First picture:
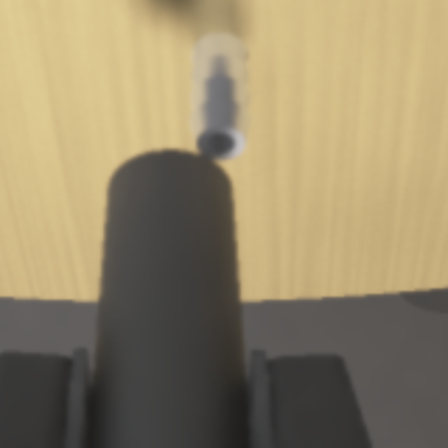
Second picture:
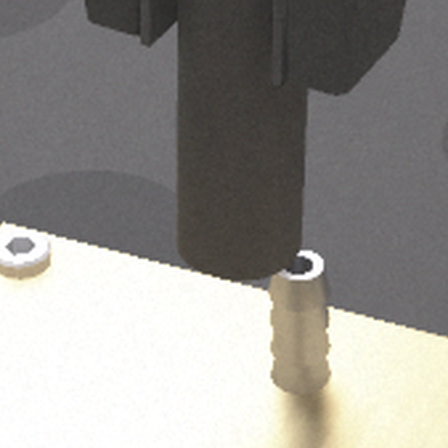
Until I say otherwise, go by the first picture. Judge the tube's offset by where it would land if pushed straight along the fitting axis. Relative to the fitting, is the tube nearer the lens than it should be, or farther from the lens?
Farther
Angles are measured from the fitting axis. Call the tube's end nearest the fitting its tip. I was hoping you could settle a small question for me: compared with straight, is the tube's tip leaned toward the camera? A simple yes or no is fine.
No
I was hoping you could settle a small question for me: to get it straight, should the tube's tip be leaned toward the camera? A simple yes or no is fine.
Yes
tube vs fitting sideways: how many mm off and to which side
4.5 mm, left
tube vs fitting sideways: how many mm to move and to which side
4.5 mm, right
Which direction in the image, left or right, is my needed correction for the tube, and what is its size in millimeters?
Right, 4.5 mm
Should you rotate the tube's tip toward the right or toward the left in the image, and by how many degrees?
Toward the right, 2°
